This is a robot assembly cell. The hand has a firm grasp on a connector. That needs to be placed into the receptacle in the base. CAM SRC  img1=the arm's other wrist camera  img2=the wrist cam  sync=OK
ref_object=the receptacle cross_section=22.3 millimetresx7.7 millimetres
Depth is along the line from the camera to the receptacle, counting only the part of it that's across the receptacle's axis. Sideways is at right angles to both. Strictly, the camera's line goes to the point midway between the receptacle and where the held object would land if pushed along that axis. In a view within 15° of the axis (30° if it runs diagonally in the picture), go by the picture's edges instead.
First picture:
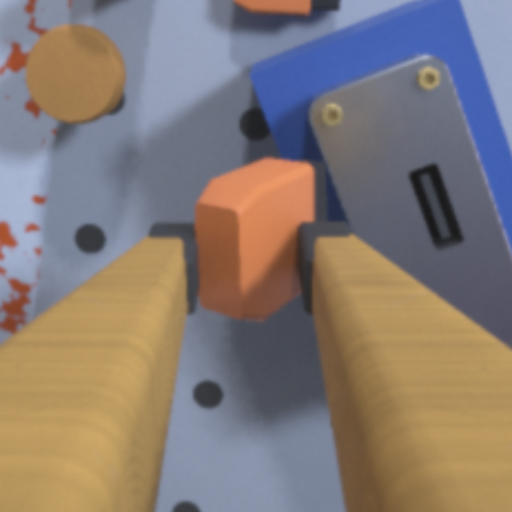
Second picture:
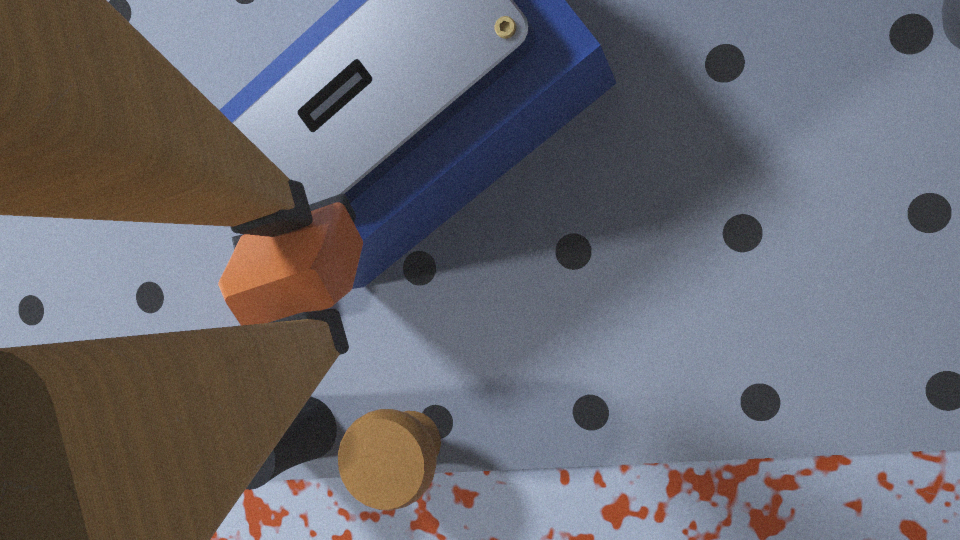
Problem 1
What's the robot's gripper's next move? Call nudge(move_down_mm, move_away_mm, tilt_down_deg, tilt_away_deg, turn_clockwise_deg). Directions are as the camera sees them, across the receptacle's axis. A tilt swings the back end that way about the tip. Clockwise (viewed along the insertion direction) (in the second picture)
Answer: nudge(-31.2, 11.0, -26, 20, -20)
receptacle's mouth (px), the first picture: (436, 207)
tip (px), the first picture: (312, 208)
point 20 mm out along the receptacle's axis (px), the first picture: (458, 231)
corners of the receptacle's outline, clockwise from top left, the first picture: (407, 172), (436, 161), (465, 241), (435, 251)
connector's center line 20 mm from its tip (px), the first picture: (262, 235)
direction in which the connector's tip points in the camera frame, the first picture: [0.60, -0.20, 0.77]
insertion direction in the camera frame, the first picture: [0.08, -0.18, 0.98]
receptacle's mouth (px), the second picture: (334, 96)
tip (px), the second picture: (309, 218)
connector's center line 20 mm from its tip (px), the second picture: (293, 263)
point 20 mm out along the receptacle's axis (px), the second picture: (300, 82)
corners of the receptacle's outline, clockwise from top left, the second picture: (295, 111), (357, 57), (374, 79), (312, 134)
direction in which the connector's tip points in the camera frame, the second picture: [0.01, -0.54, 0.84]
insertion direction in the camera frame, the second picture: [0.24, -0.04, 0.97]
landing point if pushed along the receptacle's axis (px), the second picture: (347, 220)
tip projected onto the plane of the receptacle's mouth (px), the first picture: (306, 183)
